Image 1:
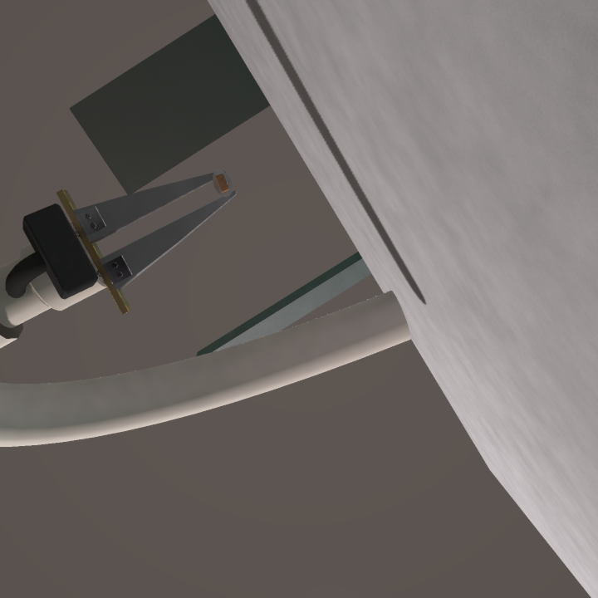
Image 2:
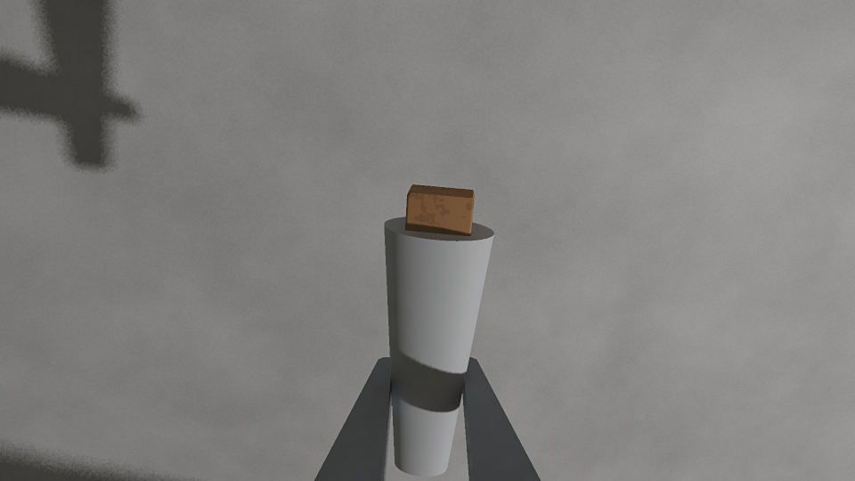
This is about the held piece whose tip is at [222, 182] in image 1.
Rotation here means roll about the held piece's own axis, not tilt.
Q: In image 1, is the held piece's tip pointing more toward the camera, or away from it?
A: toward
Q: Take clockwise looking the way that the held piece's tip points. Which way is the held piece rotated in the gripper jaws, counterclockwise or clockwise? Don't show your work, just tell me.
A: counterclockwise
